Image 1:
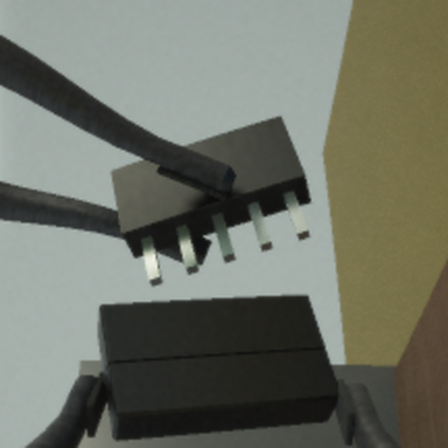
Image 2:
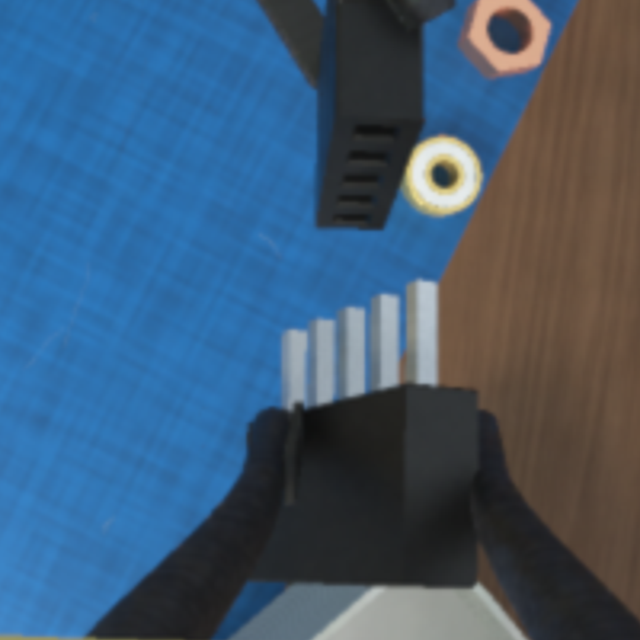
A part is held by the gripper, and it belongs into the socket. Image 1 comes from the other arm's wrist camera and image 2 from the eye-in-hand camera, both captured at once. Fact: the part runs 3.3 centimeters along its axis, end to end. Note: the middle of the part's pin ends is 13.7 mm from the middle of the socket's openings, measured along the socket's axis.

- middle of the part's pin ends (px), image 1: [229, 258]
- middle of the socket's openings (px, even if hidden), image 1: [203, 313]
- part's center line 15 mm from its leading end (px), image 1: [215, 207]
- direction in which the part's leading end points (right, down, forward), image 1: [0.19, 0.84, -0.50]
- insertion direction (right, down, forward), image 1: [0.19, 0.84, -0.50]
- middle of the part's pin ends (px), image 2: [351, 309]
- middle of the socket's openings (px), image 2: [362, 181]
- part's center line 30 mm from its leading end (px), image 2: [348, 560]
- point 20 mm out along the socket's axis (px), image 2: [360, 349]
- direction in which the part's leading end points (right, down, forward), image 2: [0.02, -0.99, 0.10]
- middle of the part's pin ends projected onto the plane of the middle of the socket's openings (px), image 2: [353, 201]
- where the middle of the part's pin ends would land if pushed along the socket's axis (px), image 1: [243, 310]
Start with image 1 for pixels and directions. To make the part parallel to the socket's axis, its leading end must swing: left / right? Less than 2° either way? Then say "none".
none
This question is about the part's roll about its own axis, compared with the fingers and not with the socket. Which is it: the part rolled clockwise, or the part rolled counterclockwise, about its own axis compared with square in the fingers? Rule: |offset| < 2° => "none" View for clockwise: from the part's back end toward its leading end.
clockwise
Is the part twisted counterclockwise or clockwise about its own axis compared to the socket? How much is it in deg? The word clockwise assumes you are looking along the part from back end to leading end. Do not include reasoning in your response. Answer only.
clockwise, 24°
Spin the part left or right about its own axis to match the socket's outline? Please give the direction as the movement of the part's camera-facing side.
right
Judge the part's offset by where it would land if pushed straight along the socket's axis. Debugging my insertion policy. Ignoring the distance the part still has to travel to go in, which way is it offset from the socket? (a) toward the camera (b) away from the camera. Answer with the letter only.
b
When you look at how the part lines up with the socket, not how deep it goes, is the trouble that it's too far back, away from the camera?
Yes
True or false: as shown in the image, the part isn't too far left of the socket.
True
